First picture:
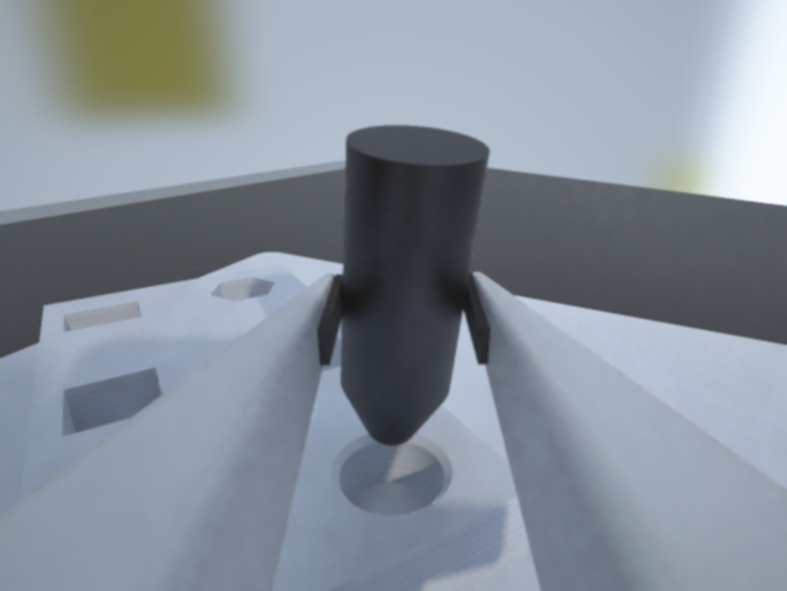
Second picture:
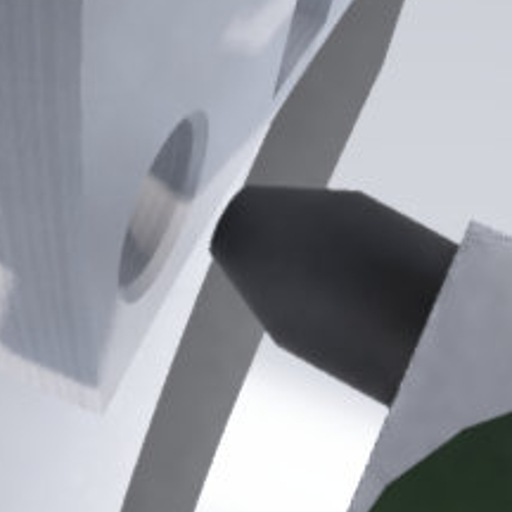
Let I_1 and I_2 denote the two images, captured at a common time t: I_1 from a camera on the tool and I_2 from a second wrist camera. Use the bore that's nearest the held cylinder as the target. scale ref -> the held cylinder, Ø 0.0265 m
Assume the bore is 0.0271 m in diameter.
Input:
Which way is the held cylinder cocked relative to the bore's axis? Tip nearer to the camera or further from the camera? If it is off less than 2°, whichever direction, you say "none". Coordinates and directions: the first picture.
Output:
further
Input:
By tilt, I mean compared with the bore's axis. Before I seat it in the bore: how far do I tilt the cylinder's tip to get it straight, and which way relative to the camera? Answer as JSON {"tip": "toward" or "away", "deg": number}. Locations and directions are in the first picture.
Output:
{"tip": "toward", "deg": 8}
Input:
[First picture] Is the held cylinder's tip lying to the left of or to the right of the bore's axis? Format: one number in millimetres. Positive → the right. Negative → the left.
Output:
-0.1
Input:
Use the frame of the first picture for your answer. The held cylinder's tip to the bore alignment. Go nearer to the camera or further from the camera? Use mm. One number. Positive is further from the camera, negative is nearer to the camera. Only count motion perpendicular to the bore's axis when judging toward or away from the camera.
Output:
-4.5
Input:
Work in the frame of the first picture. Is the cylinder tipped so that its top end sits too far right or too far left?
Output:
right
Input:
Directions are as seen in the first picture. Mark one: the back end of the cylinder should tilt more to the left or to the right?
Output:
left
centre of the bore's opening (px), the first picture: (391, 468)
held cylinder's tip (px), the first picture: (390, 426)
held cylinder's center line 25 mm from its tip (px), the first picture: (398, 348)
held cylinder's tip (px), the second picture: (231, 220)
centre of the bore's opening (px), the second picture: (165, 207)
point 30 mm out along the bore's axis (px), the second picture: (350, 279)
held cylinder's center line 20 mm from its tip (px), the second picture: (343, 282)
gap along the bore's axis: 9.5 mm
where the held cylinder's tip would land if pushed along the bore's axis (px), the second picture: (176, 199)
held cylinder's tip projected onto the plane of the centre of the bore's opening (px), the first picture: (391, 456)
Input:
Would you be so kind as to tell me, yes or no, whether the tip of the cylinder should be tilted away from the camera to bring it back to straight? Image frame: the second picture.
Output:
No
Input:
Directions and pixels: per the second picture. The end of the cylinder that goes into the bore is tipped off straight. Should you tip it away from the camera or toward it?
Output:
toward
